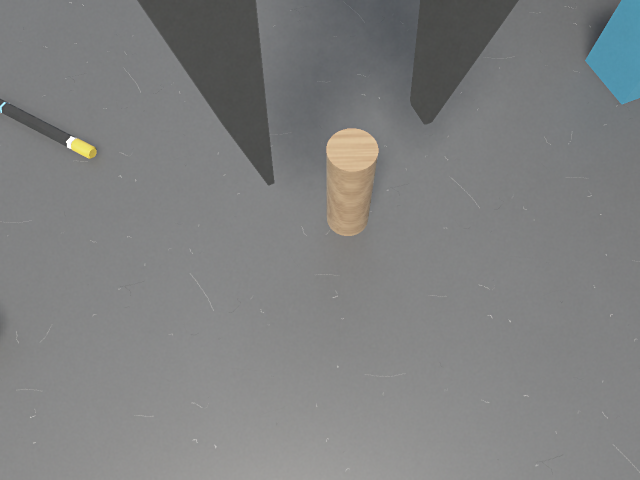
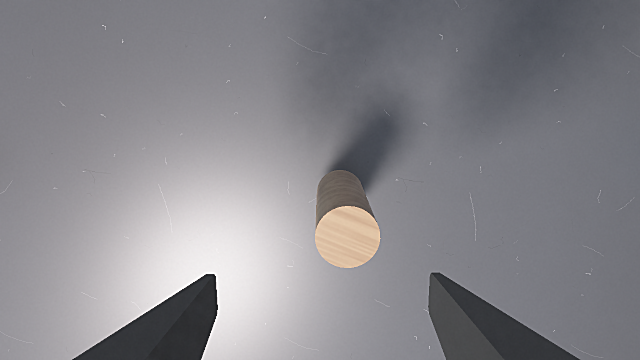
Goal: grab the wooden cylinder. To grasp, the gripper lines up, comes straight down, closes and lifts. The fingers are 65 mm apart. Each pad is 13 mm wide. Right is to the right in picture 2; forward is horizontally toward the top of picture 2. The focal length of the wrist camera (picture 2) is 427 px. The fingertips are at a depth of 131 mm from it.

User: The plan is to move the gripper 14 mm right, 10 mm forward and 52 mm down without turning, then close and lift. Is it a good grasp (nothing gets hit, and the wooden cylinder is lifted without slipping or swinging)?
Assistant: Yes

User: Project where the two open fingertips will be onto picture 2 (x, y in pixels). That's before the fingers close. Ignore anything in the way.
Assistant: (279, 211) and (433, 210)

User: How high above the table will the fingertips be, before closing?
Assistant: 34 mm
